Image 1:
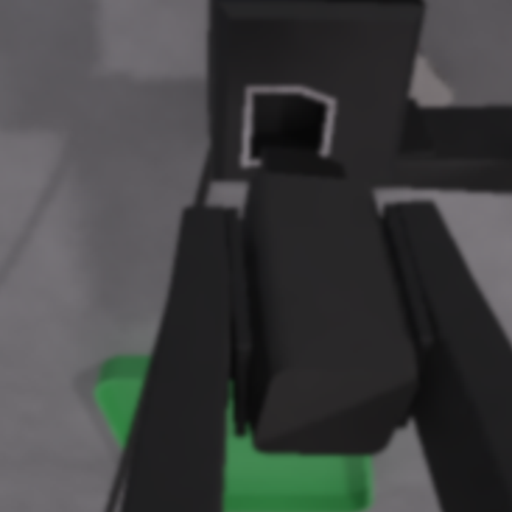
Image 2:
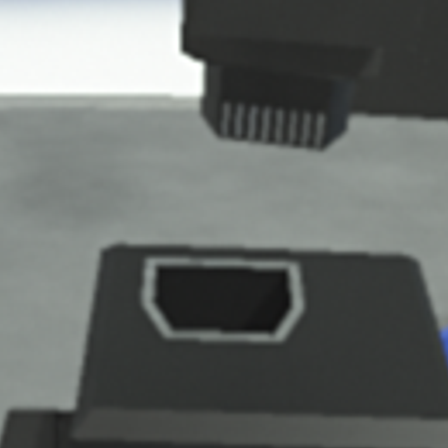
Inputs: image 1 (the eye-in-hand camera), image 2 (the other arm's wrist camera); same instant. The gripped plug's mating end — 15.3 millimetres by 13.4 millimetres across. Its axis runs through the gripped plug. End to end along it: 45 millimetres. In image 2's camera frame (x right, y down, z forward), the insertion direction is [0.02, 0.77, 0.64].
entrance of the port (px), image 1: [288, 127]
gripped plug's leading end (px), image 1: [295, 186]
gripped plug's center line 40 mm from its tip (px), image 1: [328, 384]
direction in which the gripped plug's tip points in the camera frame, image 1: [-0.03, -0.66, 0.75]
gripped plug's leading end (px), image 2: [274, 119]
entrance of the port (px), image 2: [223, 298]
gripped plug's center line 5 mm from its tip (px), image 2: [278, 75]
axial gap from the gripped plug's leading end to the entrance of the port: 22 mm
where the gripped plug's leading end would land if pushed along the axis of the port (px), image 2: [262, 292]
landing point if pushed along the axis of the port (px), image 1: [282, 107]
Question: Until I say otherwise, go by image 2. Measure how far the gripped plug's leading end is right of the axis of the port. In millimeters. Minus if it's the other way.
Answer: 4
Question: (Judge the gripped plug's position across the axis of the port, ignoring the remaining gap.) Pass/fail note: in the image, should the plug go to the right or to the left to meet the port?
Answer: To the left
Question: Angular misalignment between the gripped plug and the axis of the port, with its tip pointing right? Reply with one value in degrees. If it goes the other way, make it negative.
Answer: -2
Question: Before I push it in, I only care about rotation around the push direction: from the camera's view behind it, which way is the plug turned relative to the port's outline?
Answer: Clockwise
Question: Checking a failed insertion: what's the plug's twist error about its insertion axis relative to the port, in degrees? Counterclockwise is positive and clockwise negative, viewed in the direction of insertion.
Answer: -6°
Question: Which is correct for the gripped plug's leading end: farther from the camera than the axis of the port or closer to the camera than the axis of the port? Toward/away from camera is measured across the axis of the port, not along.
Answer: farther
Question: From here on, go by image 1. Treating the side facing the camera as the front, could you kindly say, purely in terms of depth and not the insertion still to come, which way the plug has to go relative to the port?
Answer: Toward the back
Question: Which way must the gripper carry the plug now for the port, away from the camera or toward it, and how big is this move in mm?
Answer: Away from the camera, 5 mm.
